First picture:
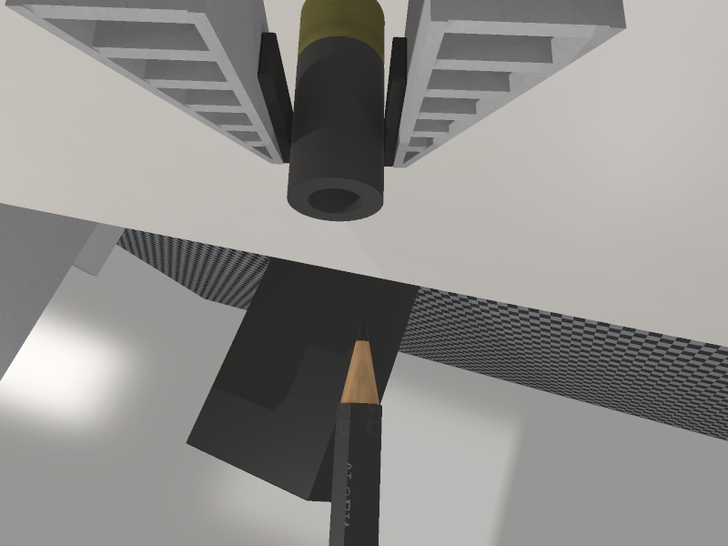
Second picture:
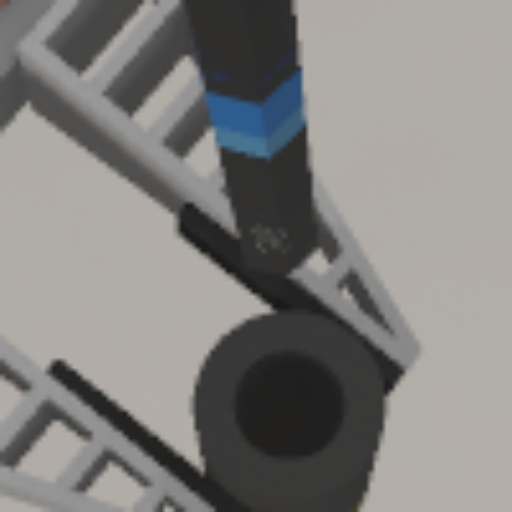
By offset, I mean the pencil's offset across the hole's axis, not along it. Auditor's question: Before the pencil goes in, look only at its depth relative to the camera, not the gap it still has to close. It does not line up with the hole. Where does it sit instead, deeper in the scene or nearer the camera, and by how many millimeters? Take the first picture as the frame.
Nearer the camera, 5.7 mm
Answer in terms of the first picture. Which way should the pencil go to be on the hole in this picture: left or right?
left
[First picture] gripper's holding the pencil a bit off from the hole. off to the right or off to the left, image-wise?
to the right
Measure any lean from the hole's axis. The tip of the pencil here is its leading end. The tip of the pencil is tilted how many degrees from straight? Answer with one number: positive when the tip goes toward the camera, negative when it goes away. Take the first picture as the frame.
-1.6°
